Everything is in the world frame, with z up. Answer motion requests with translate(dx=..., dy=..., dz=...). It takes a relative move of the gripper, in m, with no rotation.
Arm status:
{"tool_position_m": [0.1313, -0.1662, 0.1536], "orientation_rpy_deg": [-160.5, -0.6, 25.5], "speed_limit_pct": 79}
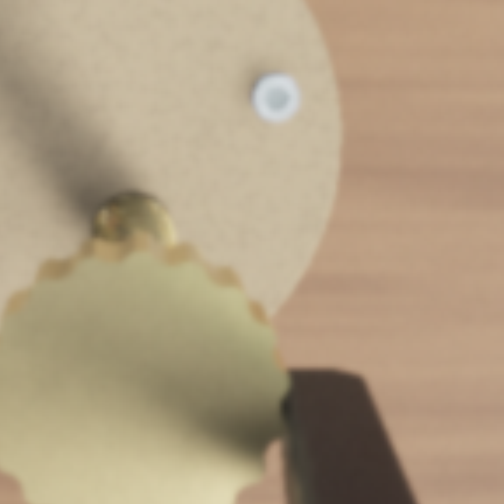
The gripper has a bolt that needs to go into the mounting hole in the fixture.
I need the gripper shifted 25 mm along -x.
translate(dx=-0.0250, dy=0.0000, dz=0.0000)
